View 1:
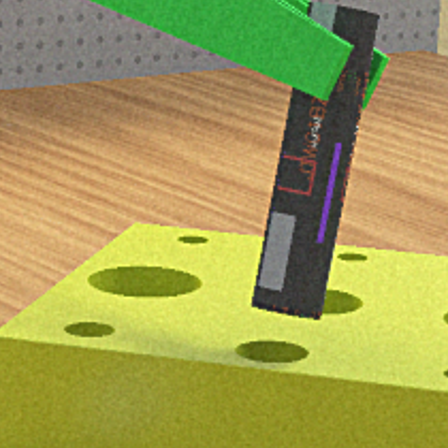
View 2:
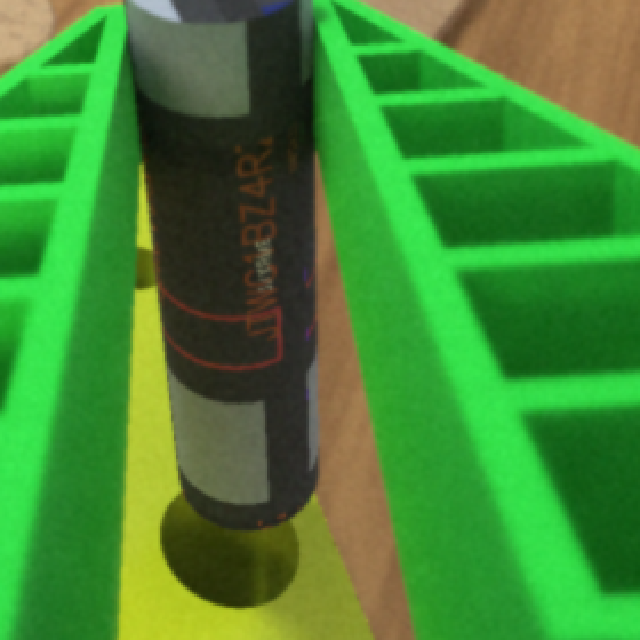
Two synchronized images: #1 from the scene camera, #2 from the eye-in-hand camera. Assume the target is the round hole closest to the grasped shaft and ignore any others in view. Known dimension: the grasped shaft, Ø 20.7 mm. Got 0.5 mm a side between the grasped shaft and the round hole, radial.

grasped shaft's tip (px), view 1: (285,312)
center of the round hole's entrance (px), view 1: (272,351)
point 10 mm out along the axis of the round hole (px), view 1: (273,318)
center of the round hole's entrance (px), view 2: (230,541)
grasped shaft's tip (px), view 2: (248,469)
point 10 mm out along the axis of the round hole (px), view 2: (245,502)
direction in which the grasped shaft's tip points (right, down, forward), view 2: [0.06, 0.80, 0.60]
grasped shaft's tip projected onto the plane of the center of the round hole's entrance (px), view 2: (229,518)
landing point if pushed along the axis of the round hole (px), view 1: (283,354)
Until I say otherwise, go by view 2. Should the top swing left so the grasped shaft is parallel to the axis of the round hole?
no
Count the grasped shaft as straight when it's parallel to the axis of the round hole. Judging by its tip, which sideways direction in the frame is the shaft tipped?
Right
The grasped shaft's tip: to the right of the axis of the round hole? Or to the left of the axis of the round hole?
left
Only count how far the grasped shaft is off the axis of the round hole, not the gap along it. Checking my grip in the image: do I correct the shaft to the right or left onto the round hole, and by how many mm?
Right, 1.3 mm
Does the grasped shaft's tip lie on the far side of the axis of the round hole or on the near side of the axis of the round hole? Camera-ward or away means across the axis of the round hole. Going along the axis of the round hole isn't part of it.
far side
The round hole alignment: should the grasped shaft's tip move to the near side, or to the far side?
near side
